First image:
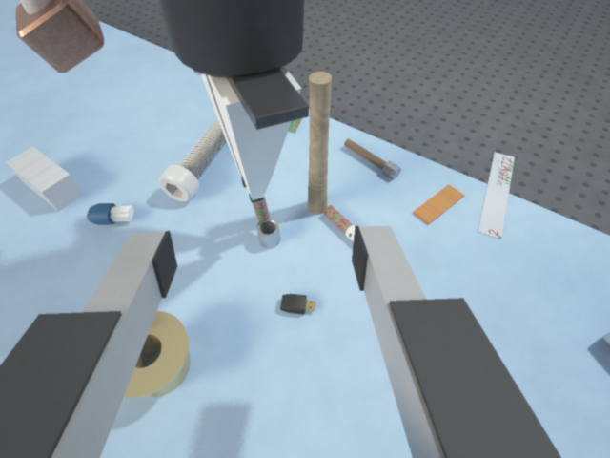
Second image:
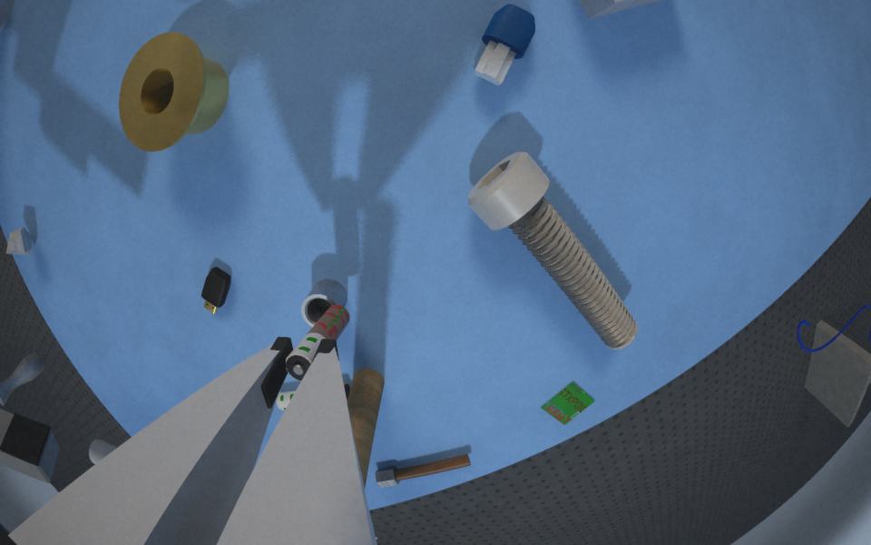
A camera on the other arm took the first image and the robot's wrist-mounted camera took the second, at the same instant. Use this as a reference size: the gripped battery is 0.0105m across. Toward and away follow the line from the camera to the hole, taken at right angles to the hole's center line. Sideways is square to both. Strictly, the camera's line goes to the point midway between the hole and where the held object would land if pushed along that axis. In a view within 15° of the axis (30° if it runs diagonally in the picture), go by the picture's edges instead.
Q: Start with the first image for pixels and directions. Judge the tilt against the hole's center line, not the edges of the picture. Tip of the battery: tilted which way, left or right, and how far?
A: 4° to the right
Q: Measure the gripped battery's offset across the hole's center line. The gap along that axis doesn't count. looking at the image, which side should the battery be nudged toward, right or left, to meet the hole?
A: right
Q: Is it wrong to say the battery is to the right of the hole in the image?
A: Yes
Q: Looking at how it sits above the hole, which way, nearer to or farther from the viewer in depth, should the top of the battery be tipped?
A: Away from the viewer
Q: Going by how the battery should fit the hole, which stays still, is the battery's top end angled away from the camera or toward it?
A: The top end is angled 5 degrees toward the camera.
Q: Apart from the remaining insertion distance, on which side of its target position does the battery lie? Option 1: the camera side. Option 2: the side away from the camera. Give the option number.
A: 2
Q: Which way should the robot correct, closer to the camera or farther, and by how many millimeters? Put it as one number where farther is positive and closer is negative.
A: -8.7 mm
